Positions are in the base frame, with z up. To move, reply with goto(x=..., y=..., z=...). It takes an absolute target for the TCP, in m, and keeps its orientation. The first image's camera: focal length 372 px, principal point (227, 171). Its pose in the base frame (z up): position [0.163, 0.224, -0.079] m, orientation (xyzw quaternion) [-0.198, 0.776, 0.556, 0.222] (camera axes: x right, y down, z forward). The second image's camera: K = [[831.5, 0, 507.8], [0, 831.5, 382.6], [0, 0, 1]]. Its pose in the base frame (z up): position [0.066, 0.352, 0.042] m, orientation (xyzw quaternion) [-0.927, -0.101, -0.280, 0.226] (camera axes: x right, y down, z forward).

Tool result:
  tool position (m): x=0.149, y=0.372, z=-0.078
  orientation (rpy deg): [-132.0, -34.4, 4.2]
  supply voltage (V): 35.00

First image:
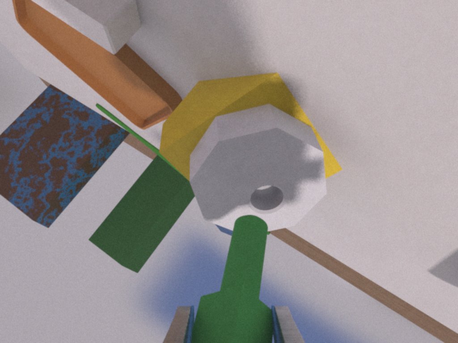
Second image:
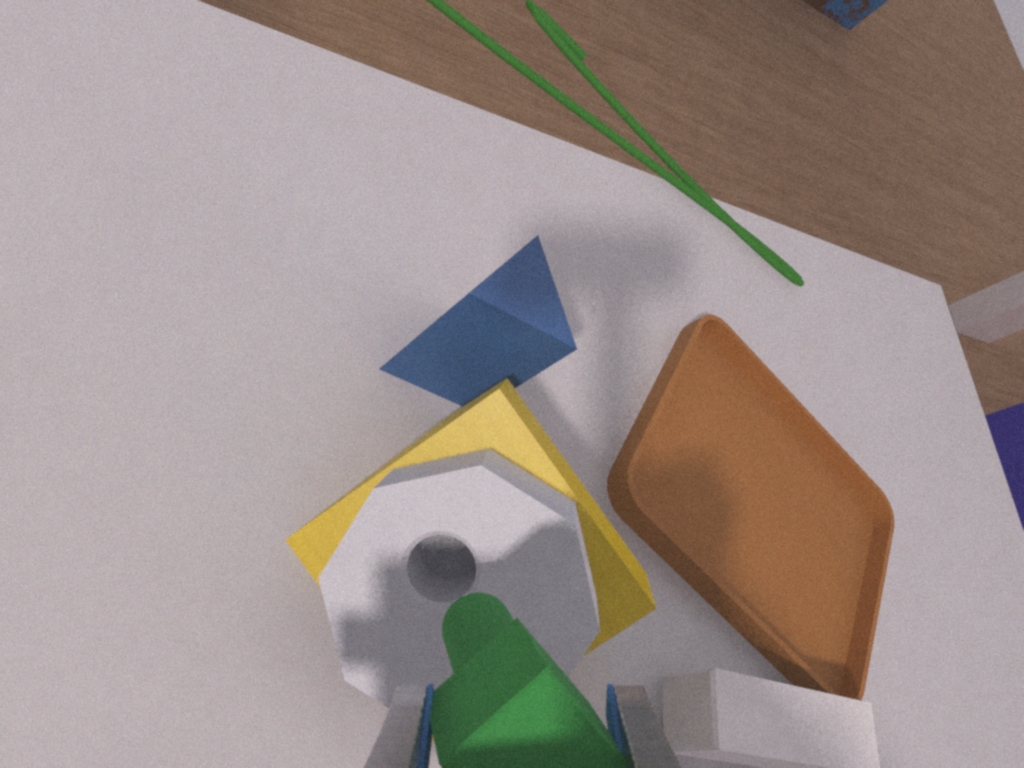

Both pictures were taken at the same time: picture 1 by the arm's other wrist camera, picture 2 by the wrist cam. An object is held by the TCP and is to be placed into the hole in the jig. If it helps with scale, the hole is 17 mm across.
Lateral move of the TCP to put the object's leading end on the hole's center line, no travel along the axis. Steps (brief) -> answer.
Now at x=0.149, y=0.372, z=-0.078
Move by x=-0.010, y=0.004, z=-0.004
x: 0.149 - 0.010 = 0.139
y: 0.372 + 0.004 = 0.376
z: -0.078 - 0.004 = -0.082
=> goto(x=0.139, y=0.376, z=-0.082)
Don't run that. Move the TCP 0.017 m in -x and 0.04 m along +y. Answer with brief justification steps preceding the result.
Now at x=0.149, y=0.372, z=-0.078
Move by x=-0.017, y=0.040, z=0.000
x: 0.149 - 0.017 = 0.132
y: 0.372 + 0.040 = 0.412
z: -0.078 + 0.000 = -0.078
=> goto(x=0.132, y=0.412, z=-0.078)
